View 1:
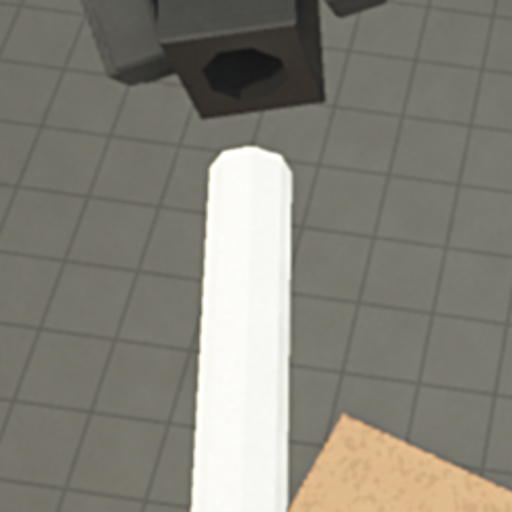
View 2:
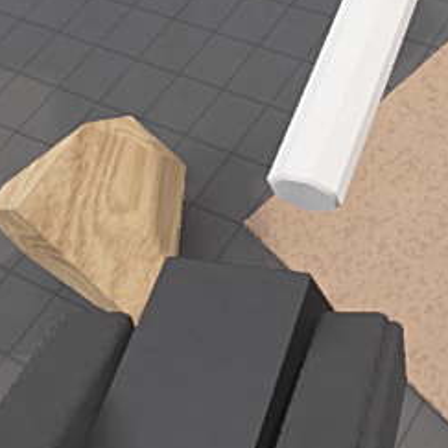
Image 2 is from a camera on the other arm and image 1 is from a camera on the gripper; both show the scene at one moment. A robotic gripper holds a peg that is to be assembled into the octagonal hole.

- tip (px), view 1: [251, 167]
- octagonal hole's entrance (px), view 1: [246, 74]
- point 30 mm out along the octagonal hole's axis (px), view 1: [251, 258]
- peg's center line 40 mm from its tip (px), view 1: [242, 443]
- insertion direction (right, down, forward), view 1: [-0.14, -0.87, 0.46]
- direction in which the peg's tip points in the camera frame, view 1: [-0.10, -0.87, 0.48]
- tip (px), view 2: [303, 196]
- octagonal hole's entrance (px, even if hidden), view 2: [263, 294]
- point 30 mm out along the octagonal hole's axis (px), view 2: [333, 97]
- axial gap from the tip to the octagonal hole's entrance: 14.8 mm
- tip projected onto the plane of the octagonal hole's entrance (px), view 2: [266, 299]
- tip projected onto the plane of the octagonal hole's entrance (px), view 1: [249, 81]

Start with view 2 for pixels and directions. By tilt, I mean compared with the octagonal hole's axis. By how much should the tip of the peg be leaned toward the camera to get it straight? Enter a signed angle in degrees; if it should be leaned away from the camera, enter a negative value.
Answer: 2°

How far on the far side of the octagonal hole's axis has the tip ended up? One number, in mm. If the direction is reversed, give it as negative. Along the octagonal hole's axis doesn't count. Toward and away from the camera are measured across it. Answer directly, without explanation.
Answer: 1.3

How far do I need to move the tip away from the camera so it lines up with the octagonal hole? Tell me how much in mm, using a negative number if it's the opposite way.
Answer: -1.3

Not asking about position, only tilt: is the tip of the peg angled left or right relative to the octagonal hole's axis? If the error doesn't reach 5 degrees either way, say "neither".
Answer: neither

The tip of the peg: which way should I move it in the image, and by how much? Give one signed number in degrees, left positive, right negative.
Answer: -2°
